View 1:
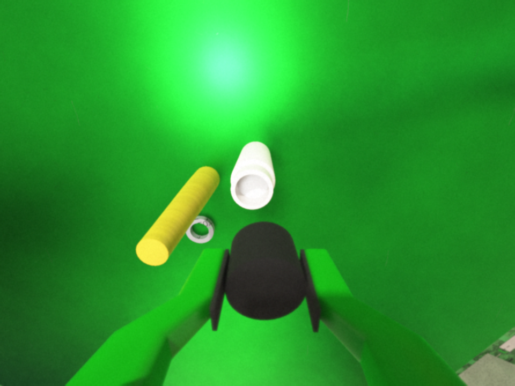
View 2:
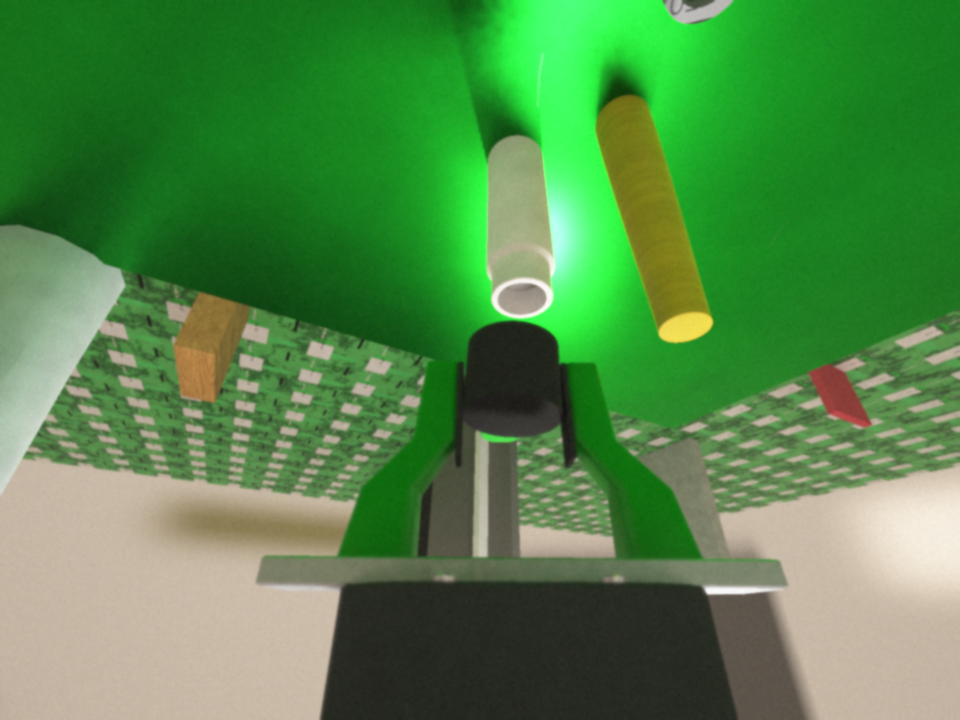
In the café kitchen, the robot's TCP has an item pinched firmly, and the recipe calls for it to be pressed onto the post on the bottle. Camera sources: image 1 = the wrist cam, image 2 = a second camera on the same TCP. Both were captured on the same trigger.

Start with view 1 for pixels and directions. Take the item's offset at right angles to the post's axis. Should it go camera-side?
Yes.
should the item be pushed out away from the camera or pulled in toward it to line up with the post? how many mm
pulled in toward the camera, 16 mm
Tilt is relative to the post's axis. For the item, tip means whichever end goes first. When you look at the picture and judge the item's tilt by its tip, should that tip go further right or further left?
The tip should go further right.
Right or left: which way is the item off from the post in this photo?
It's off to the right.
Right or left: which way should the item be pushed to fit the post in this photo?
It should be pushed to the left.
